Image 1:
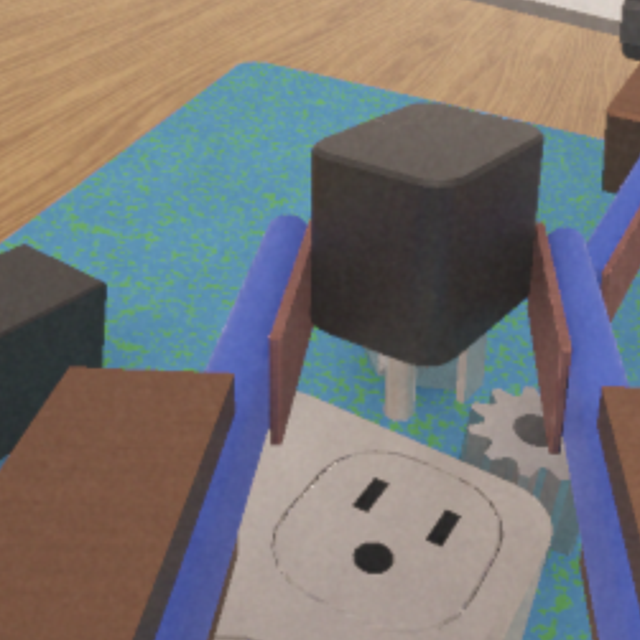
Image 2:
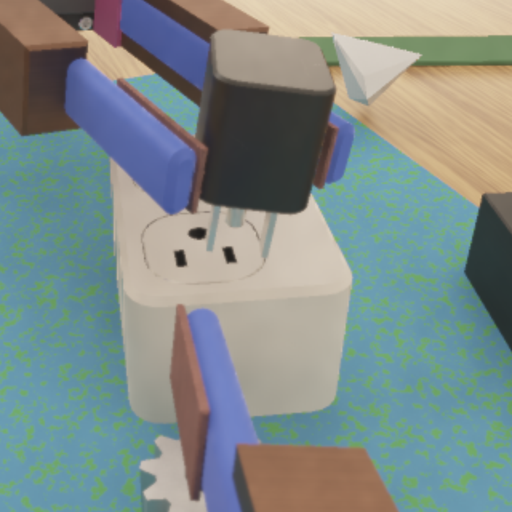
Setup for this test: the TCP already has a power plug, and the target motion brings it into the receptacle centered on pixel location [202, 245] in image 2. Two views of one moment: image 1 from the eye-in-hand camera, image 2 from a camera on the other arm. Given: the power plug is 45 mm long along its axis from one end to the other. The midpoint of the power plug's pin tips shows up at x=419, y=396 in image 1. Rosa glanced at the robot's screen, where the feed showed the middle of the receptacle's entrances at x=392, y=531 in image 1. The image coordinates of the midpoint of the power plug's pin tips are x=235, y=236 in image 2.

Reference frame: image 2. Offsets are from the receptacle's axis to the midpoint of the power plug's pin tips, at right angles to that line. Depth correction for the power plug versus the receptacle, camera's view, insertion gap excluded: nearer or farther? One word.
farther
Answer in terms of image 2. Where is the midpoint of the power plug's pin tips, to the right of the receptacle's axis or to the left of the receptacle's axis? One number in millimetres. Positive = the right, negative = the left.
8.1
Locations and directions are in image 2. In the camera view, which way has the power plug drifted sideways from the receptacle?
To the right
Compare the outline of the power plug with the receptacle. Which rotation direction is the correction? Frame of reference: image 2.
Counterclockwise
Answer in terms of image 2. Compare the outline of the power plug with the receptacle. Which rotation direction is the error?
Clockwise
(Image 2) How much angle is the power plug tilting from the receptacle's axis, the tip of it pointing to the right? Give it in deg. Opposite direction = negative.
-8
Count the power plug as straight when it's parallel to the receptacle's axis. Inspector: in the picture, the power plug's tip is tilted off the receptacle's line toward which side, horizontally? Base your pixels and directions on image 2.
Left
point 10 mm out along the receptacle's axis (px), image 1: x=402, y=480
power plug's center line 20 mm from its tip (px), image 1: x=425, y=286
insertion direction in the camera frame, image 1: [-0.20, 0.91, 0.37]
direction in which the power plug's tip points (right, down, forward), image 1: [-0.07, 0.94, 0.33]
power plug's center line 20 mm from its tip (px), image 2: x=250, y=162
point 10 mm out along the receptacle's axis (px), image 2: x=202, y=213
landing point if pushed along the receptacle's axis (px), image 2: x=233, y=279
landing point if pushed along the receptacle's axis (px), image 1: x=406, y=457
